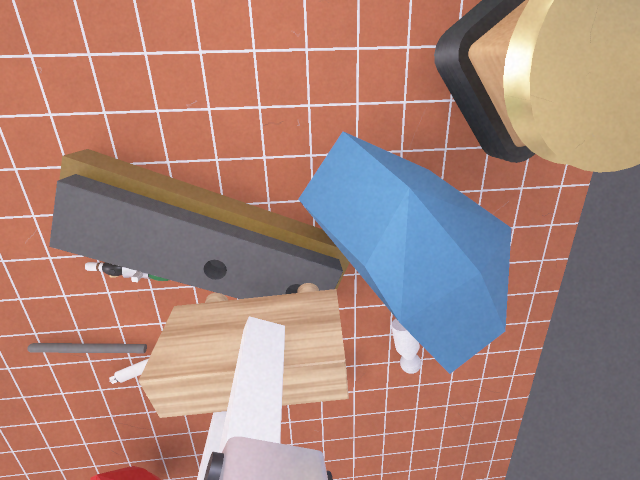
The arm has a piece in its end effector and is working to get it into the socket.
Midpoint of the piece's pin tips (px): [263, 295]
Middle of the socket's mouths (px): [256, 281]
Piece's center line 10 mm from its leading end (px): [260, 314]
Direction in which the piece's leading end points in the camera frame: [-0.04, -0.52, 0.85]
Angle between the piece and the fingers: 0°
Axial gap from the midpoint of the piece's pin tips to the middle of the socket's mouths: 12.2 mm
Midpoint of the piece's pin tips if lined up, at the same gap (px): [254, 298]
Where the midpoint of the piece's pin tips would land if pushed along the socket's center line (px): [264, 279]
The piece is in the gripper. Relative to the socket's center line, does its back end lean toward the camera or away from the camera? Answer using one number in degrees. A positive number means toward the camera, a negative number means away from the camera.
-8
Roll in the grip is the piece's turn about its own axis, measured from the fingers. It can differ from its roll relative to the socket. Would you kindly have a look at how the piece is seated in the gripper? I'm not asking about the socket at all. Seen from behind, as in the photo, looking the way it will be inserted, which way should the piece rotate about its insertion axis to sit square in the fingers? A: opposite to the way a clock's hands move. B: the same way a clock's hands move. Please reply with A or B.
B
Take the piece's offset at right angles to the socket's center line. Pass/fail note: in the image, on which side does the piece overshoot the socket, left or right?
Right
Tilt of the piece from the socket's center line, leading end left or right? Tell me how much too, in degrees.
1° right
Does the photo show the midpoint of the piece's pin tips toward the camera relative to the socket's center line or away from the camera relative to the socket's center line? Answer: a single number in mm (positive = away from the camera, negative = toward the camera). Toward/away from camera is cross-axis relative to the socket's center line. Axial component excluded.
-1.6
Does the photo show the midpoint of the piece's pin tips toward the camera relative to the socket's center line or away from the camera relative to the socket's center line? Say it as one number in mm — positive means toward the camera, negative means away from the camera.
1.6
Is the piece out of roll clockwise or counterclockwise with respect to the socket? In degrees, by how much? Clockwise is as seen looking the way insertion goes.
28° counterclockwise
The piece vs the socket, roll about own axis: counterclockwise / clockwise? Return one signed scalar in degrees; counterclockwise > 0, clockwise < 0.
28
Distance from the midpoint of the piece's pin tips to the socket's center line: 3.4 mm
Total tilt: 8°
